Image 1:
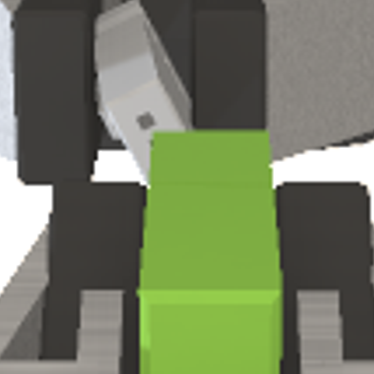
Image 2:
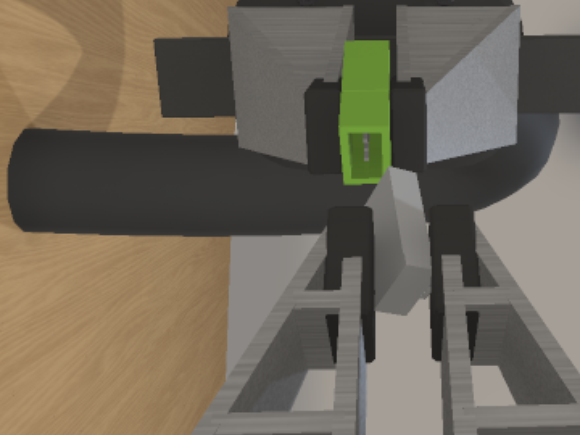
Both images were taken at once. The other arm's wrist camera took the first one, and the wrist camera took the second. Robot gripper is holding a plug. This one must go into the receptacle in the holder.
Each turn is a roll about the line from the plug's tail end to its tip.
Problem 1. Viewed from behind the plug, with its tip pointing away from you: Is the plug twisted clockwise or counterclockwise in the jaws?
Clockwise
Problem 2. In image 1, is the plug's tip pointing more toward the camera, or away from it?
Toward
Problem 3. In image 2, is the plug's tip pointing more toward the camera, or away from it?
Away
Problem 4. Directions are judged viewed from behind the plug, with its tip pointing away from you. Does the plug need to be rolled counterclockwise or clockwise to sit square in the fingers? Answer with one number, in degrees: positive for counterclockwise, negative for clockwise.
25.9
